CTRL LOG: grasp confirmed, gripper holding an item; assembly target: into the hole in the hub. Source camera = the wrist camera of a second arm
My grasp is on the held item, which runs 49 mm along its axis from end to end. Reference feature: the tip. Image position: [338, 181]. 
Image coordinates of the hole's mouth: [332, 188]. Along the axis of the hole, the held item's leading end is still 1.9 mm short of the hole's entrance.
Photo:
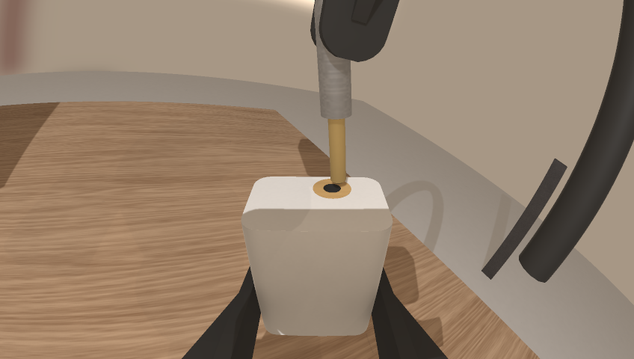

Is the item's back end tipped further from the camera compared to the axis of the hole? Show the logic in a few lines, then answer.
If it were straight, the item would be seen about 61° from end-on
It's seen about 59° from end-on
Its back end leans 61 - 59 = 2° nearer to the camera, so its tip points further from the camera
Answer: No
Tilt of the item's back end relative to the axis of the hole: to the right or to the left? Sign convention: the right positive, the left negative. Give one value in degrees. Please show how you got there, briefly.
Tip at [338, 181]
30 mm back along its center line: [334, 62]
If it were straight, that would be at [343, 62]
The difference has a component of 8.9 px to the left
At about 4.56 px/mm, that's 8.9 / 4.56 = 2.0 mm
Its back end leans asin(2.0 / 30) = 4° that way, so its tip points to the right
Answer: -4
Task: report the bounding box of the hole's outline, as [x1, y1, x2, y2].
[323, 183, 340, 192]
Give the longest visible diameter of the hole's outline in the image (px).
18
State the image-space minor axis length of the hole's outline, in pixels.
9
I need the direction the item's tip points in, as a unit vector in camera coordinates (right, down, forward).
[0.06, 0.86, 0.51]
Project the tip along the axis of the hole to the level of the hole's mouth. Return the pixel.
[338, 187]
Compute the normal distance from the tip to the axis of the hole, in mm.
1.6
